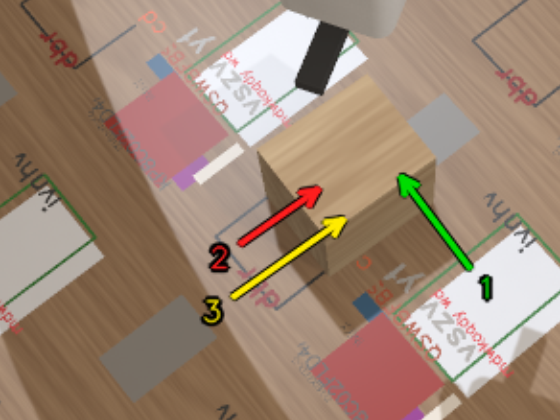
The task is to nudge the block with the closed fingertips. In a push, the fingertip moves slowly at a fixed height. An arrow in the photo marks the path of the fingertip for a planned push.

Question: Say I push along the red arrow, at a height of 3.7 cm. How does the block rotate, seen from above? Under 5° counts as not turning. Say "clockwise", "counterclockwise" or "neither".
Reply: neither
